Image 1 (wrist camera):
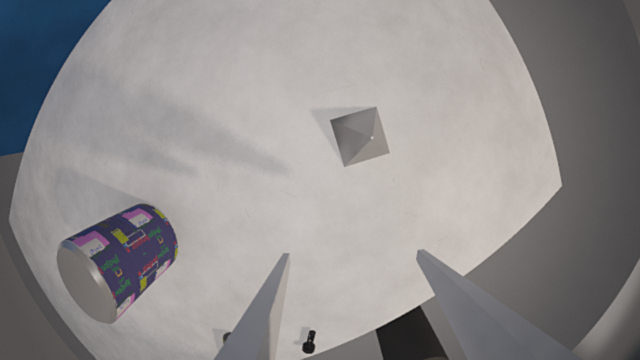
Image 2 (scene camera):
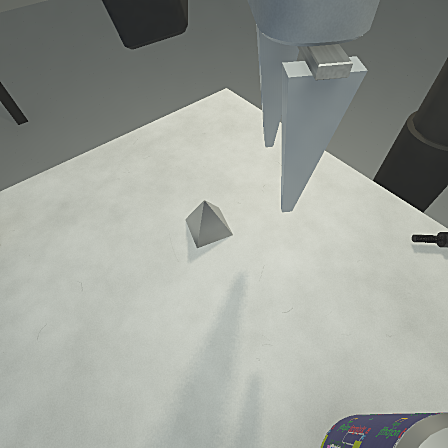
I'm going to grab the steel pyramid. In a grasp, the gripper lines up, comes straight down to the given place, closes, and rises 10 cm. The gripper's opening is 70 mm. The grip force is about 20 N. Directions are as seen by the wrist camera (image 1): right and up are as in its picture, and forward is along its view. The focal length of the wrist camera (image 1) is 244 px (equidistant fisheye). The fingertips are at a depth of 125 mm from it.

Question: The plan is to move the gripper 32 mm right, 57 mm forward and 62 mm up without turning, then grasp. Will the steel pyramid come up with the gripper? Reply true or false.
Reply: false

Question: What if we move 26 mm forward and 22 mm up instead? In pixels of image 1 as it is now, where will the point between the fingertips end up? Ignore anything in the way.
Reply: (350, 211)

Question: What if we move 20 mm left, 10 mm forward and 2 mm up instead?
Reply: (318, 249)

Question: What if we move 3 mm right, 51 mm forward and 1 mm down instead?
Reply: (349, 237)

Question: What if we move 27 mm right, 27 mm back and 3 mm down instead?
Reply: (422, 277)

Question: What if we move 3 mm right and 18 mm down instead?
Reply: (359, 288)

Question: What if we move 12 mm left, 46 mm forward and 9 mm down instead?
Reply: (330, 249)
